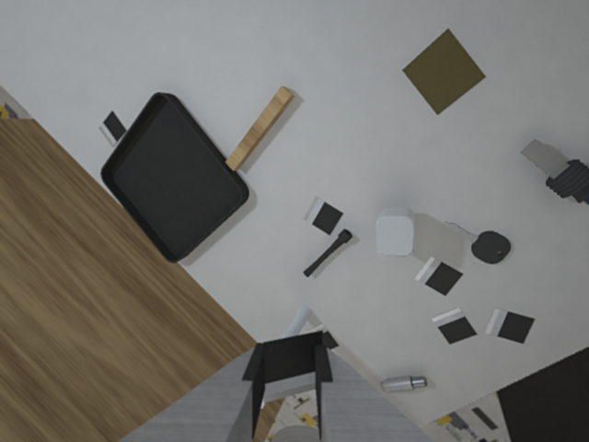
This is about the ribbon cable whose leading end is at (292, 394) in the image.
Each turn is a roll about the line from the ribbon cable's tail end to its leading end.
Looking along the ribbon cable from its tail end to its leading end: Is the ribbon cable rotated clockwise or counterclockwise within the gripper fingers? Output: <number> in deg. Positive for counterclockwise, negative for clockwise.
21
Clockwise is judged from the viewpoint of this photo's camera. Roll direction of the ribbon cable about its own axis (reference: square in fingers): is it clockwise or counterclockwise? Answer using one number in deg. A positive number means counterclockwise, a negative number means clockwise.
21
